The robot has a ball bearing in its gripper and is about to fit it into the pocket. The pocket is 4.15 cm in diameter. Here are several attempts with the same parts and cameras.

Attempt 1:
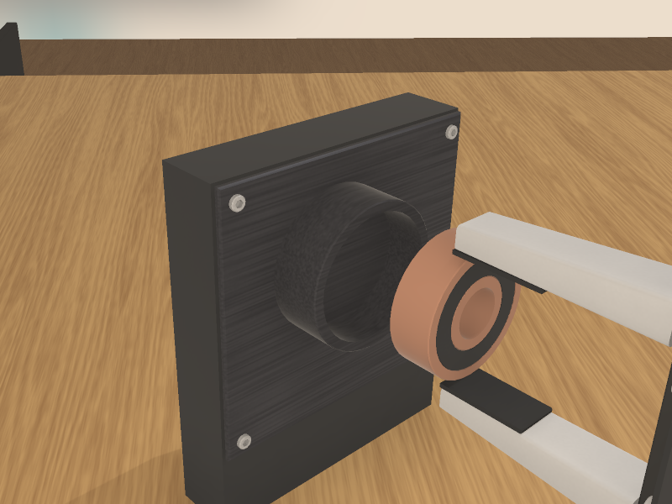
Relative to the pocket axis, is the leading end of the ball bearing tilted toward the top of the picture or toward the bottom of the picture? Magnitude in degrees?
0 degrees
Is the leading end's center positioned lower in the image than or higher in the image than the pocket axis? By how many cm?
0.39 cm higher
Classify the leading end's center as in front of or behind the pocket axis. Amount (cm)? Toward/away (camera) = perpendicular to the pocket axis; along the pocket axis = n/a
0.51 cm behind
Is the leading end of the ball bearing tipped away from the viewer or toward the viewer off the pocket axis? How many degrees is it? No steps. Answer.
0 degrees
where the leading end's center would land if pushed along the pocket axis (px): (389, 270)

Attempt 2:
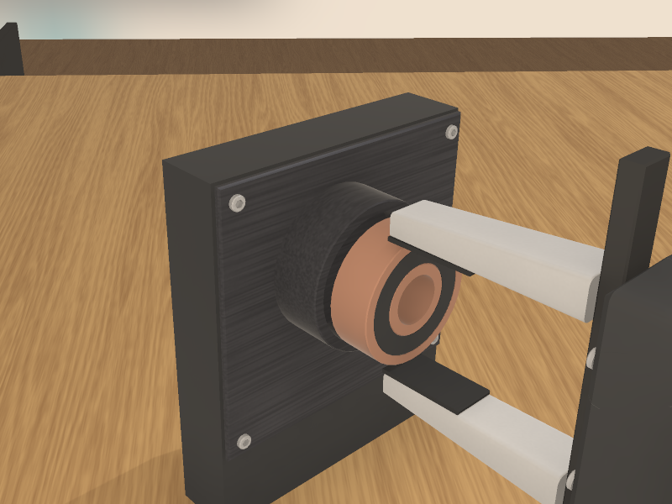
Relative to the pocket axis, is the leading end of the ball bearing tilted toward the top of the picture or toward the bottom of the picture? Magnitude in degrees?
0 degrees
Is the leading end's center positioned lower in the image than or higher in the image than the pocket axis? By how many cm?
0.03 cm lower
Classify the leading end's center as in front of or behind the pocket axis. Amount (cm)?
0.00 cm
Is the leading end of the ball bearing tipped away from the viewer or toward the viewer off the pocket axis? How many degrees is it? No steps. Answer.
0 degrees
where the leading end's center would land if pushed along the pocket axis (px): (374, 278)

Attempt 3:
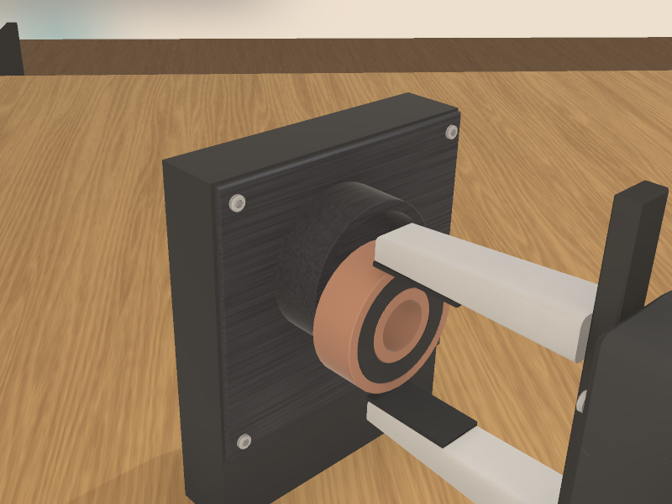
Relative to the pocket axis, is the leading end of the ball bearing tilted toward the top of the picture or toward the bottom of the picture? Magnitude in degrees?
0 degrees
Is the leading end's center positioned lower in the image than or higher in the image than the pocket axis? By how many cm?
0.85 cm lower
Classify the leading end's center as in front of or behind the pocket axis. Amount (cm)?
0.80 cm in front
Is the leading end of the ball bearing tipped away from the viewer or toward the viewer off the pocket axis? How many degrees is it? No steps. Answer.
0 degrees
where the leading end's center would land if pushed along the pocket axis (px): (346, 295)

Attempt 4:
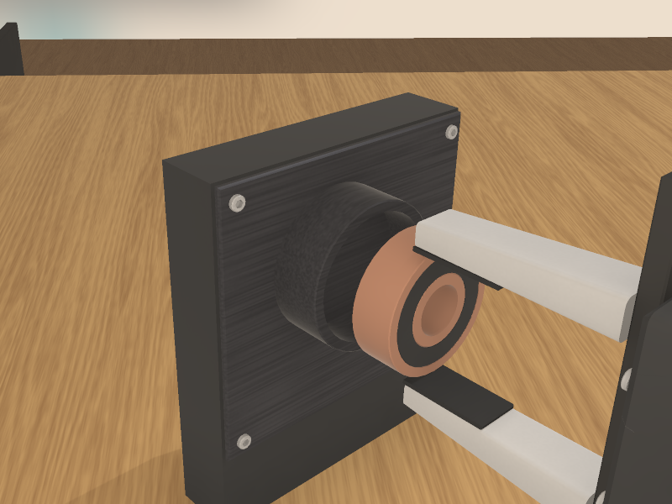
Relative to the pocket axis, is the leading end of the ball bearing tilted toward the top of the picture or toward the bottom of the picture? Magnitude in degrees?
0 degrees
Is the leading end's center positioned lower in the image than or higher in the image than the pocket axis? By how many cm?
0.00 cm
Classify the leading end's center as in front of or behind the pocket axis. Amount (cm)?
0.00 cm
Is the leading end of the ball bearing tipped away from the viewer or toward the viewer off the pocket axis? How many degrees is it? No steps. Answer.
0 degrees
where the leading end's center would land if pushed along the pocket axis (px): (375, 277)

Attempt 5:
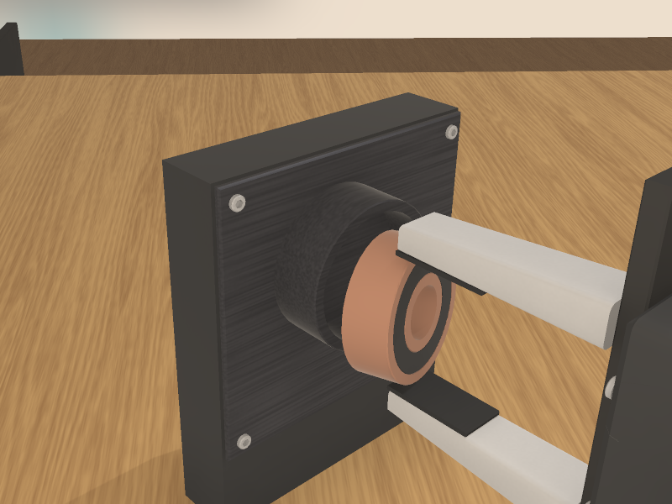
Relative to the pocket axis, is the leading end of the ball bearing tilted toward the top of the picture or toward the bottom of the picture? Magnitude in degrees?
12 degrees down
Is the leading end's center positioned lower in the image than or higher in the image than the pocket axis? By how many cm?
0.53 cm lower
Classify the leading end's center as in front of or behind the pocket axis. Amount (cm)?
0.74 cm in front
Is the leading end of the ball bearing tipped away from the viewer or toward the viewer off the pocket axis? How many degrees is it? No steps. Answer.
9 degrees toward
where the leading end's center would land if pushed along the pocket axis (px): (352, 286)

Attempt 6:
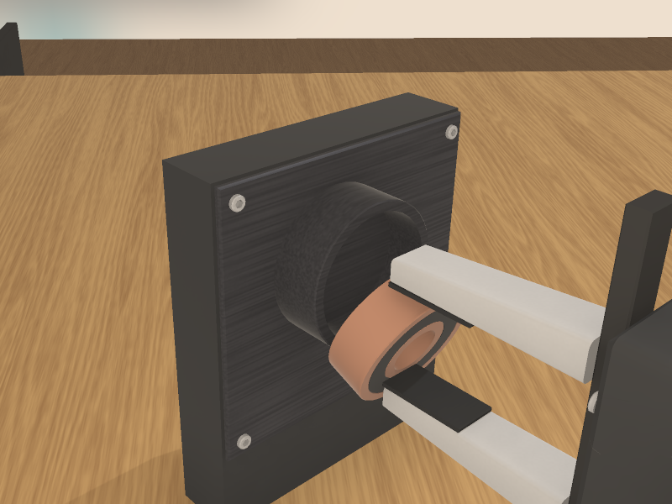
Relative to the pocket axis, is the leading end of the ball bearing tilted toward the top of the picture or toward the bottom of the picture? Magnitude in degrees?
17 degrees up
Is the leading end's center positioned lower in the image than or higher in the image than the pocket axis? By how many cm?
0.91 cm lower
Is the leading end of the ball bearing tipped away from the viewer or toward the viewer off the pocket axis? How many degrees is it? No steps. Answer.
14 degrees toward
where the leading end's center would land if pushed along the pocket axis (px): (363, 306)

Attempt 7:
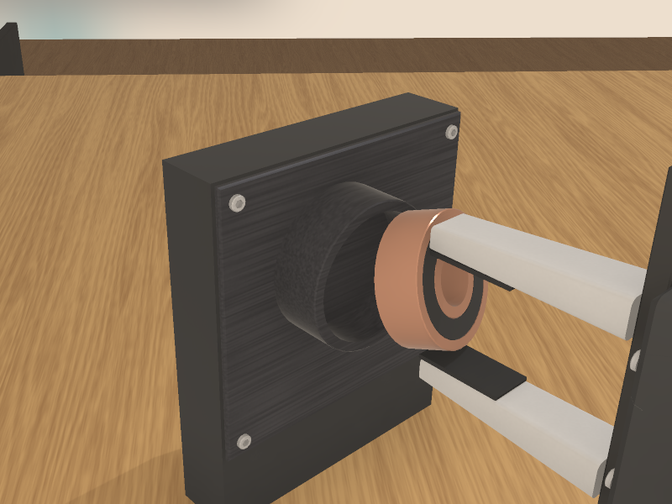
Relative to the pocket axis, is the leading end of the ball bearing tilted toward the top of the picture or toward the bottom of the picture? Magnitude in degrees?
22 degrees down
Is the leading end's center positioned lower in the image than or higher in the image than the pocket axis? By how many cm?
0.47 cm higher
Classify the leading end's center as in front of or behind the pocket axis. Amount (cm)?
0.70 cm behind
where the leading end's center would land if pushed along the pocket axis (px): (394, 269)
